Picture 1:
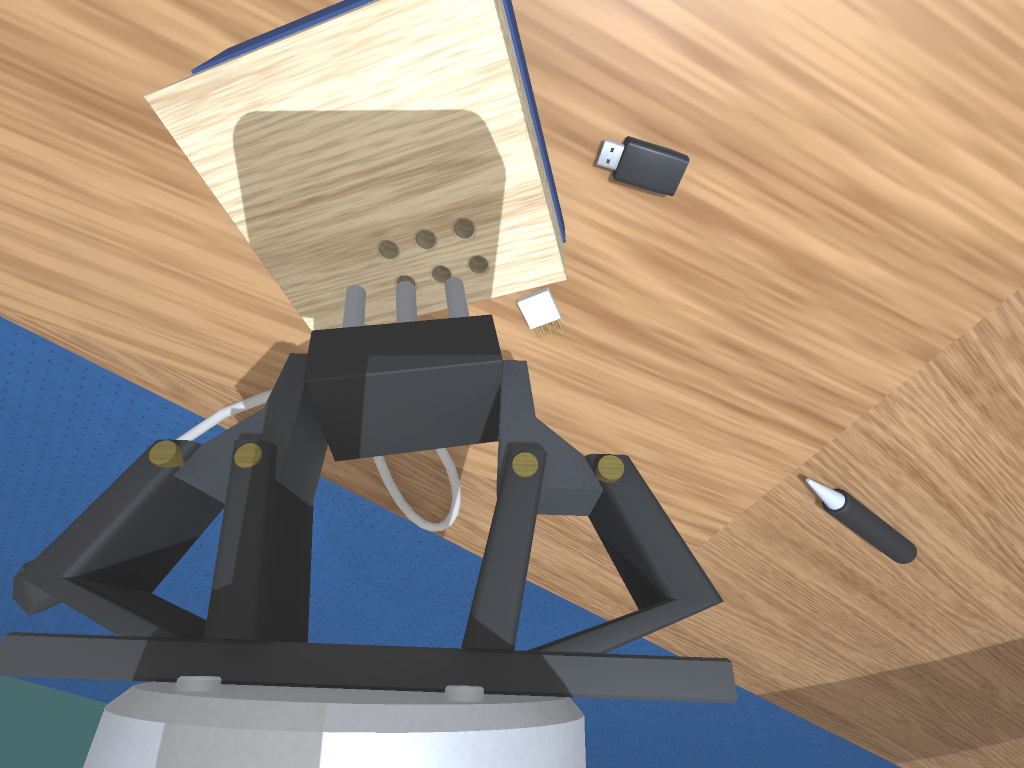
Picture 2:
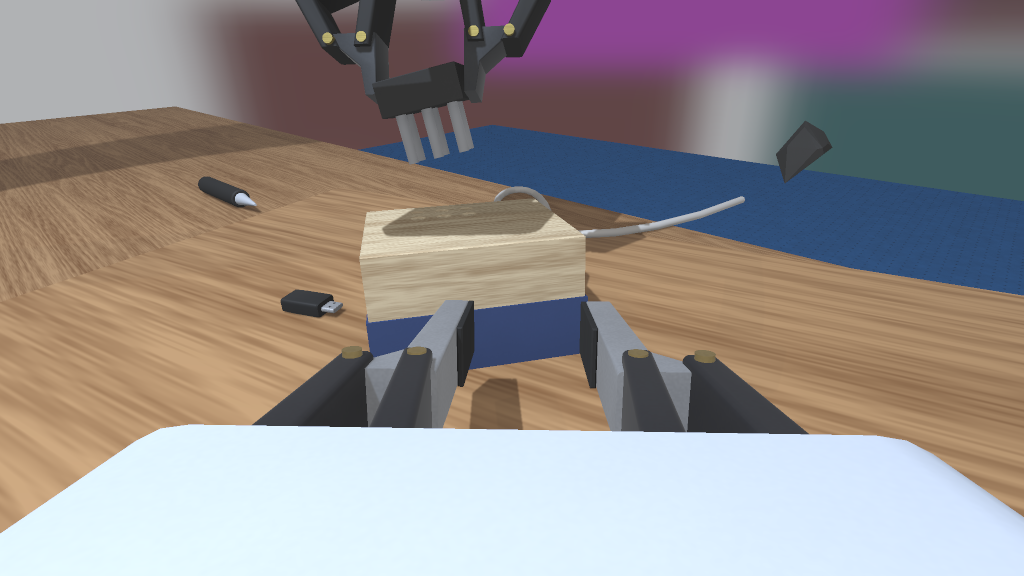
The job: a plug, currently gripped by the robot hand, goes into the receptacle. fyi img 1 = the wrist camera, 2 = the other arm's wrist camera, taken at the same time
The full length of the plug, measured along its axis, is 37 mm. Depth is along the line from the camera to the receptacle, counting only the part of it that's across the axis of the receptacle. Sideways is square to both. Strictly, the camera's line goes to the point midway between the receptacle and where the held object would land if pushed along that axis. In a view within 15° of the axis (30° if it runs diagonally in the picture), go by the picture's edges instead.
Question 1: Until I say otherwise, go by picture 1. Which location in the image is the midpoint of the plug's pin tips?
[408, 308]

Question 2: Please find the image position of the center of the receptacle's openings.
[433, 258]

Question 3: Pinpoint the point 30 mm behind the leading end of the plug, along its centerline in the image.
[412, 391]

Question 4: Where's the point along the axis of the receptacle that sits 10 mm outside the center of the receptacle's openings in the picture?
[428, 276]

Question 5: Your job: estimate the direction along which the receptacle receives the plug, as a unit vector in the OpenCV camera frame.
[0.03, -0.68, 0.73]

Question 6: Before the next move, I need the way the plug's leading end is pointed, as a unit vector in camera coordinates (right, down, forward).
[-0.17, -0.70, 0.69]

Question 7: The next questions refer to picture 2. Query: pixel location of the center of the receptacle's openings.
[442, 213]

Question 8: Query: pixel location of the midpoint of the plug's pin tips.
[442, 156]

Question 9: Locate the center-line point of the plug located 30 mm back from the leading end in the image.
[424, 89]

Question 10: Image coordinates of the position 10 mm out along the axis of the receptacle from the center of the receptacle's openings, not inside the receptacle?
[440, 193]

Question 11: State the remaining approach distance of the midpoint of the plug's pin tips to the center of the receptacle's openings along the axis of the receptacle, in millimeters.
27.3 mm

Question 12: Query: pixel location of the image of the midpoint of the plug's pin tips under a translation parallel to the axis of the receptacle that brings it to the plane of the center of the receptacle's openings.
[446, 213]

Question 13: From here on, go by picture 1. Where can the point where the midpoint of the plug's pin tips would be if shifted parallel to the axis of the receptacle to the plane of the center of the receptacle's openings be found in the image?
[425, 256]

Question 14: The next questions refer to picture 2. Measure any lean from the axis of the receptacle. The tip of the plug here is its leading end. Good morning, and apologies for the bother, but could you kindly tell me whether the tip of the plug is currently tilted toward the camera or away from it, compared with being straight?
Toward

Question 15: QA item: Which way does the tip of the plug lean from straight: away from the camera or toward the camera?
The tip leans 4.6° toward the camera.

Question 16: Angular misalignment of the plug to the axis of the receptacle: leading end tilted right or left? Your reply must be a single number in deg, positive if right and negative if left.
10.8

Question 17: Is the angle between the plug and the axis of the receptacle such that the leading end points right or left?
Right

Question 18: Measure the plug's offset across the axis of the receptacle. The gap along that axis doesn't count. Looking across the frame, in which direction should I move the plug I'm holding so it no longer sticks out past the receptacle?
To the left.

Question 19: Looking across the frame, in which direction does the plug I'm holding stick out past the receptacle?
To the right.

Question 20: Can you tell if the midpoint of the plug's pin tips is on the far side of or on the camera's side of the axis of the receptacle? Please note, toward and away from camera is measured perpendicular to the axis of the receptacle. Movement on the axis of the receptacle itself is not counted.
Camera's side

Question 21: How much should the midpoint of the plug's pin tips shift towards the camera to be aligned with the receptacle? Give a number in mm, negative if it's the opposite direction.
-1.3

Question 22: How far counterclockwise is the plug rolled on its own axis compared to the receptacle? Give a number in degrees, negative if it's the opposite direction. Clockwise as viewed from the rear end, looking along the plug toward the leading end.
-17.9

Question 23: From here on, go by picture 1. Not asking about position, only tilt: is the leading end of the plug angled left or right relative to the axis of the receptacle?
Left

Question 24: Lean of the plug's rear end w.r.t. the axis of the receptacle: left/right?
Right
